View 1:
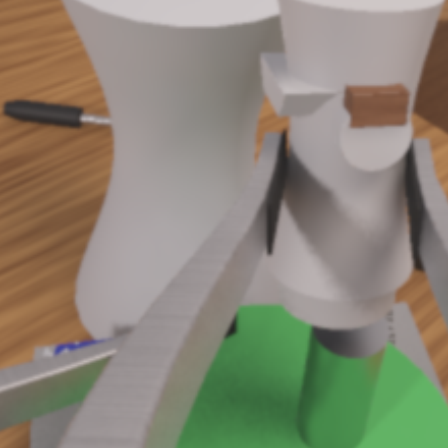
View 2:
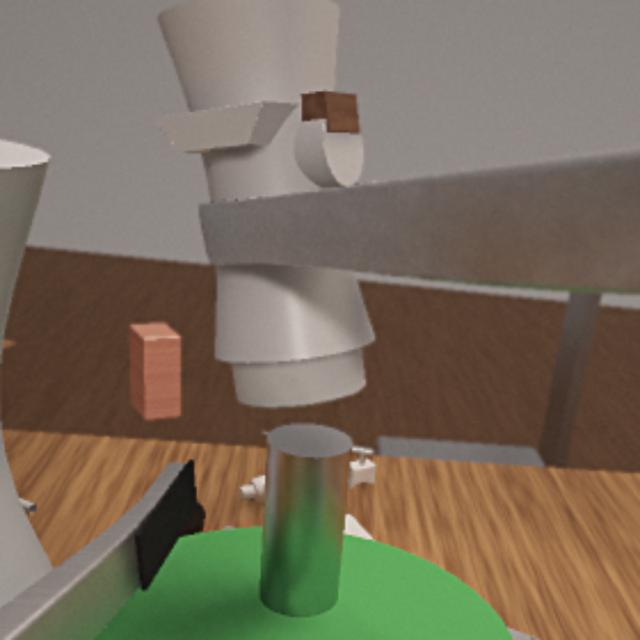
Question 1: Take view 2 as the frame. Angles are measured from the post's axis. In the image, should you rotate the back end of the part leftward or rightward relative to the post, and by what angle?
Rightward, 11°
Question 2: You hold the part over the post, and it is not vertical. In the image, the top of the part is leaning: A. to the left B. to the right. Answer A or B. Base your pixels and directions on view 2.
A
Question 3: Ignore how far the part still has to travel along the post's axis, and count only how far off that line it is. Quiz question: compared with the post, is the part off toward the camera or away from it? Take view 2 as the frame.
Toward it
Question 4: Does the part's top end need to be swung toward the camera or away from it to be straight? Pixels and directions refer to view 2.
The top end needs to be swung toward the camera.
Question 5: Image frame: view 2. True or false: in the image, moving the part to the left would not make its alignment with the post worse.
False
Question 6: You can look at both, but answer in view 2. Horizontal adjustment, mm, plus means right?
2.3 mm
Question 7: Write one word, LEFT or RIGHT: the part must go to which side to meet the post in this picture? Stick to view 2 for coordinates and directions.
RIGHT
